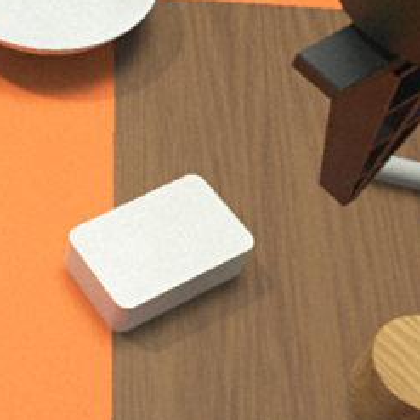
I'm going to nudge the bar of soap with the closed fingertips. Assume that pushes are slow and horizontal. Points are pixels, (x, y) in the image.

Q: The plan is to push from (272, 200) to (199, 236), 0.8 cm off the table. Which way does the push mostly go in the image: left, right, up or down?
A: left

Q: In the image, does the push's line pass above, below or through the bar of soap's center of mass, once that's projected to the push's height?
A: Through it

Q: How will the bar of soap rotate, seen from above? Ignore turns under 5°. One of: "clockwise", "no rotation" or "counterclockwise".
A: no rotation
